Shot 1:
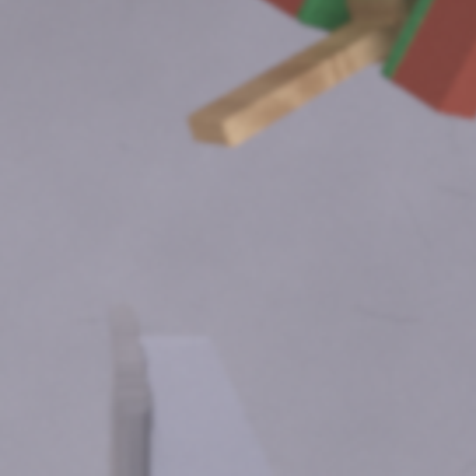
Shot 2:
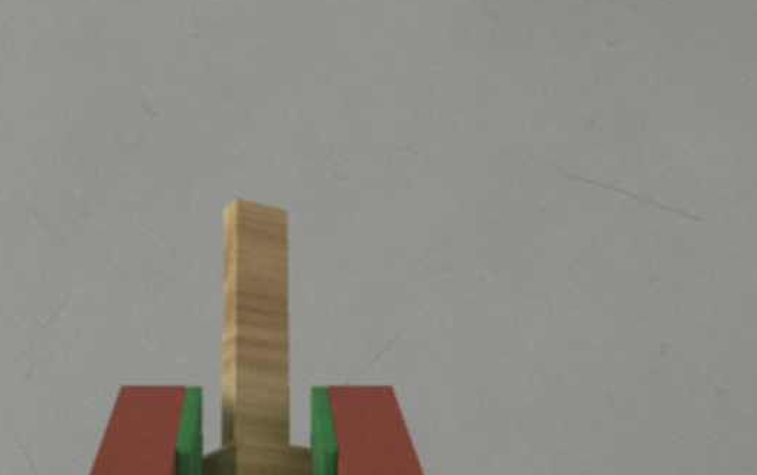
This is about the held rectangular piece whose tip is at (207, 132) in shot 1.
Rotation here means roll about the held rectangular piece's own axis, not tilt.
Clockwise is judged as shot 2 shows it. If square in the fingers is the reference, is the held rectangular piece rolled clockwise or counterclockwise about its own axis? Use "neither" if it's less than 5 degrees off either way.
Clockwise
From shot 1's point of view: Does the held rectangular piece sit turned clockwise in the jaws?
No
